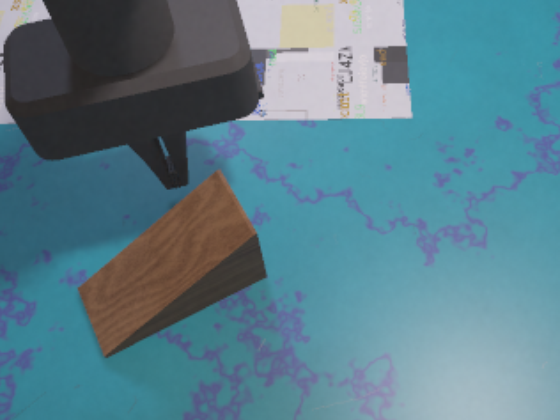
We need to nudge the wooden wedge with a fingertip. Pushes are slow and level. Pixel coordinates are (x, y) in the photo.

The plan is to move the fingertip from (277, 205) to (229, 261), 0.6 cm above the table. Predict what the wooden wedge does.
It slides, and turns clockwise by about 15° (seen from above).
